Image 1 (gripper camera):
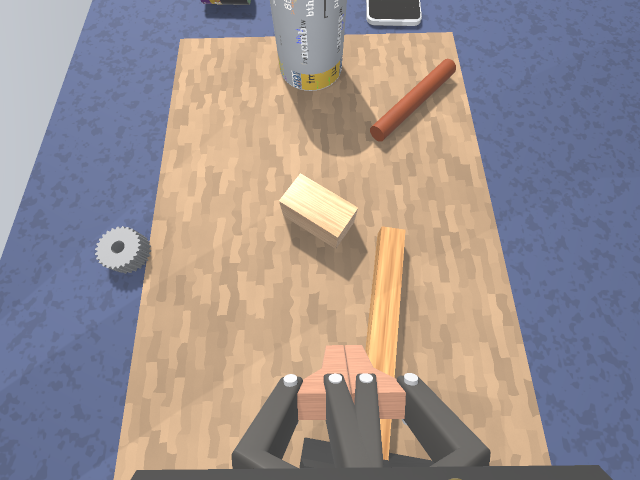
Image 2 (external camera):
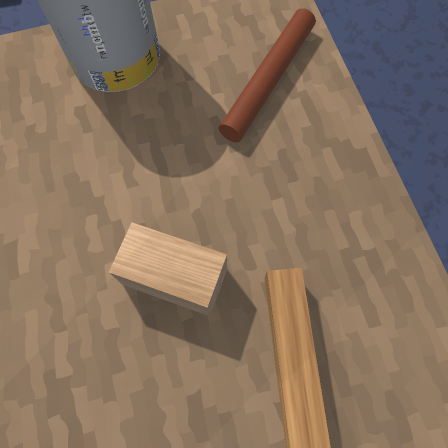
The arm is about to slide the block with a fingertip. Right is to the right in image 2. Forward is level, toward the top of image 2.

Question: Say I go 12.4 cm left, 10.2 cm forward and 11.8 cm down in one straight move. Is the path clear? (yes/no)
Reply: yes
